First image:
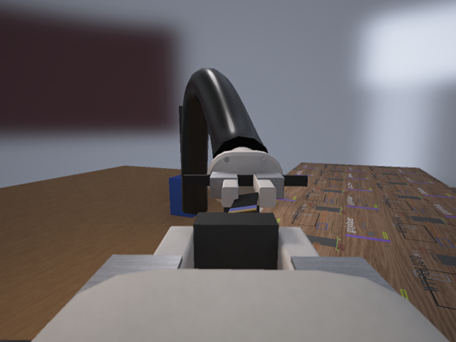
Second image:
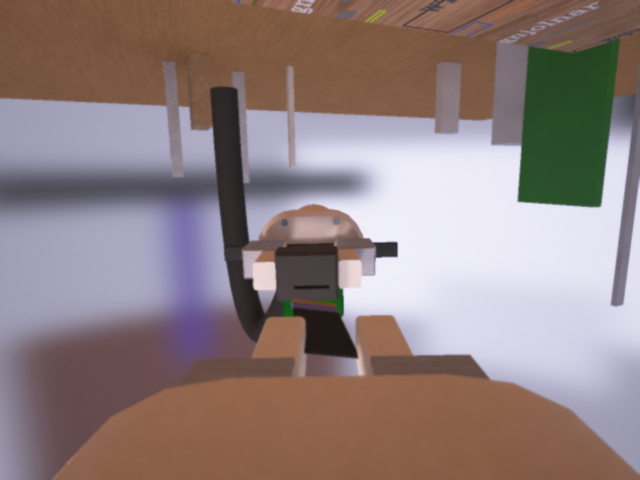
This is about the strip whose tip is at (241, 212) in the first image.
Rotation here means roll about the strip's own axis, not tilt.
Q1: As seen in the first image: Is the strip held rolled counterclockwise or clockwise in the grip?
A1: counterclockwise
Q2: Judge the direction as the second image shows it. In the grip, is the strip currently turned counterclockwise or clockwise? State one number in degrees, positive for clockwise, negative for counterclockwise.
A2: +11
